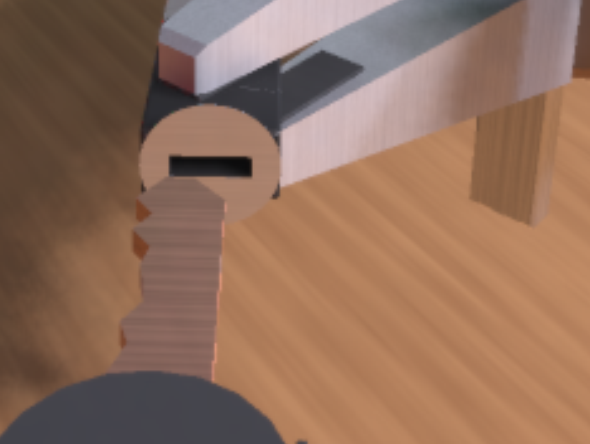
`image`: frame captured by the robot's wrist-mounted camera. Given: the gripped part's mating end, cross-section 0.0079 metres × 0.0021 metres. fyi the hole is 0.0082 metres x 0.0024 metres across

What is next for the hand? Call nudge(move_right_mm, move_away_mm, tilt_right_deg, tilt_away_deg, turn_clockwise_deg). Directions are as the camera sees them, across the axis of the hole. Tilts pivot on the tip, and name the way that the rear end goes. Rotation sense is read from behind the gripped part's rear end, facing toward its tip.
nudge(2.5, 6.3, 0, 0, -1)
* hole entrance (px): (210, 166)
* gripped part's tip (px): (180, 187)
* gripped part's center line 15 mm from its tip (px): (163, 310)
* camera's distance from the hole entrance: 11.3 cm
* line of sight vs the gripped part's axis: 36°
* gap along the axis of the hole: 1.3 cm
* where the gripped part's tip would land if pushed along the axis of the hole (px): (190, 108)
